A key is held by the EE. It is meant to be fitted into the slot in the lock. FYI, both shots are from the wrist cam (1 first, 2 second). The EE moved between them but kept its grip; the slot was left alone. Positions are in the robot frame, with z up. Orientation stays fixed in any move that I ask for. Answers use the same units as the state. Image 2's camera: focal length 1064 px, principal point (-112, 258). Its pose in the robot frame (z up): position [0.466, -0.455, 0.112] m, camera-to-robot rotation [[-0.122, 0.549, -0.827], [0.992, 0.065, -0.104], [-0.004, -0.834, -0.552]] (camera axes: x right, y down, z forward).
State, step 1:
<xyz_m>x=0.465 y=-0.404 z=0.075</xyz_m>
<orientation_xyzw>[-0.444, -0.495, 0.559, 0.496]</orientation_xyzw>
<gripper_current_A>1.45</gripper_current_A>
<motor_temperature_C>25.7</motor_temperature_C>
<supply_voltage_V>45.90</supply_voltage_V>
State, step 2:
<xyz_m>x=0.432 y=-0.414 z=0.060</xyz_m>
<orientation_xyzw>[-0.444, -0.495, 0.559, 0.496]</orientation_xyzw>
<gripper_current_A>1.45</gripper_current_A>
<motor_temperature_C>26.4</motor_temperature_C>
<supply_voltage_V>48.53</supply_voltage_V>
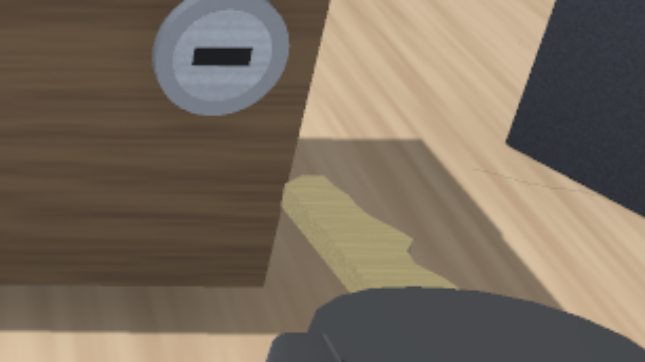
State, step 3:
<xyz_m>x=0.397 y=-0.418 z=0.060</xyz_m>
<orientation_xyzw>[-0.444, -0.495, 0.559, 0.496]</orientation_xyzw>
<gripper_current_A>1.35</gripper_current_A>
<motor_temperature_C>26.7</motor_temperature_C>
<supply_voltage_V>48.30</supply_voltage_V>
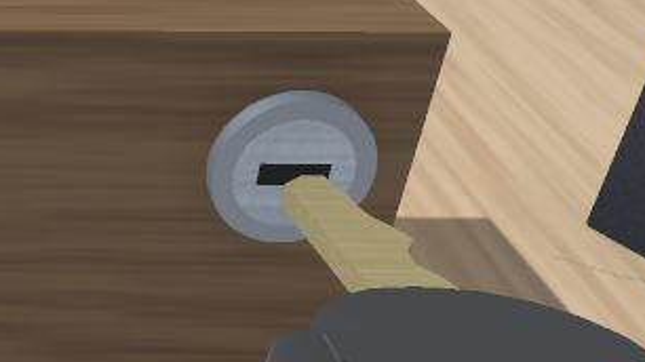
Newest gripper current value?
1.35 A

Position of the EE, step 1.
x=0.465 y=-0.404 z=0.075
